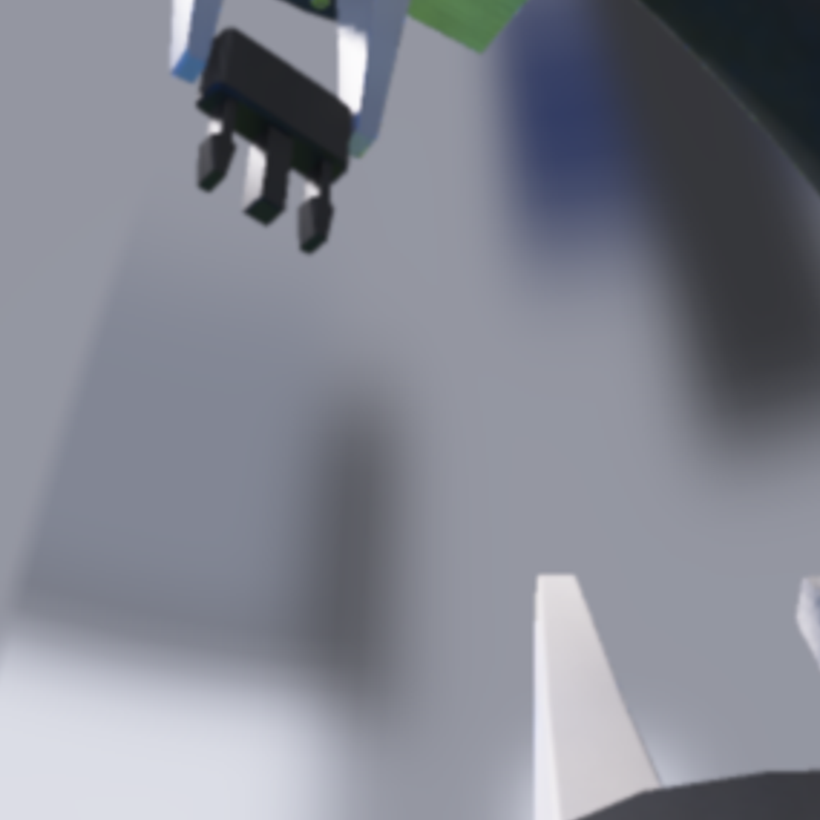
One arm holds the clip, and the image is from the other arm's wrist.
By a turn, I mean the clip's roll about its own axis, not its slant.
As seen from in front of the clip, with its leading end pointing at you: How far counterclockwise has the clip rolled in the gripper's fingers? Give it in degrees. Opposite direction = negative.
-10

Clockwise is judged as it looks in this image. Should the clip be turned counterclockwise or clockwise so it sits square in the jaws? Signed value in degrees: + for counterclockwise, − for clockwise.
10
